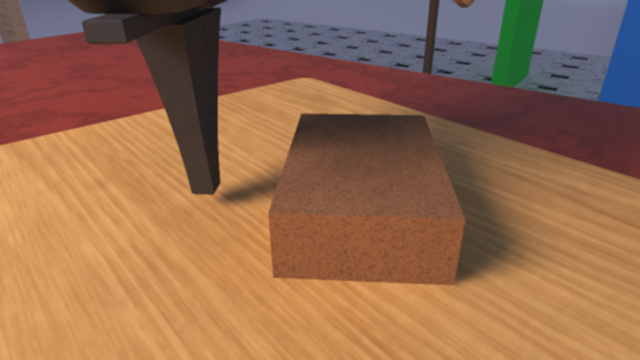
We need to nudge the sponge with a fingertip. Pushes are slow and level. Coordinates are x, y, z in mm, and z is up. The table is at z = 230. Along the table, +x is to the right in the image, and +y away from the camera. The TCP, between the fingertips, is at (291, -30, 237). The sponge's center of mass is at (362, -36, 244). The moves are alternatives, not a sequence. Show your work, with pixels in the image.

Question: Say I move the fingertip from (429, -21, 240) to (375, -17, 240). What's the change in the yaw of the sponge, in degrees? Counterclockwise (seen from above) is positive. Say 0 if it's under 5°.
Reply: Center of mass: (362, 181)
Path: (501, 172) to (385, 169)
Looking along the push, its line passes 20 mm right of the center of mass.
Pushing on the right turns it counterclockwise.
Answer: 13

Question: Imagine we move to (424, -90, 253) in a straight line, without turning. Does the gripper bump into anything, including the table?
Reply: Path of the gripper's tip: (206, 190) to (571, 234)
Height above the table: 7 mm to 23 mm
After 36 mm, a finger hits the sponge at (284, 163).
Answer: Yes

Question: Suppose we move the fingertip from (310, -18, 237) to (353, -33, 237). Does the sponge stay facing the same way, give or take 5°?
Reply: Center of mass: (362, 181)
Path: (251, 178) to (341, 192)
The line of the push goes through the center of mass.
That leaves almost no lever to turn it.
Answer: Yes.

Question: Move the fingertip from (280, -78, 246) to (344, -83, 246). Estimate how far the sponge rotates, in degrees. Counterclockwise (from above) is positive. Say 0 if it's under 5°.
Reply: Center of mass: (362, 181)
Path: (140, 236) to (323, 242)
Looking along the push, its line passes 49 mm right of the center of mass.
Pushing on the right turns it counterclockwise.
Answer: 16

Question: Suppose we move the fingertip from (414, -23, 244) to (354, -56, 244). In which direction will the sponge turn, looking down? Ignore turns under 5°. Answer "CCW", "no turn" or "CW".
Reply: Center of mass: (362, 181)
Path: (471, 167) to (346, 205)
Looking along the push, its line passes 14 mm left of the center of mass.
Pushing on the left turns it clockwise.
Answer: CW

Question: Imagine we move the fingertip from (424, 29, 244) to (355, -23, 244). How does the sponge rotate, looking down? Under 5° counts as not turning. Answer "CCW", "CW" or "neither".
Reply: Center of mass: (362, 181)
Path: (460, 127) to (344, 169)
Looking along the push, its line passes 15 mm right of the center of mass.
Pushing on the right turns it counterclockwise.
Answer: CCW
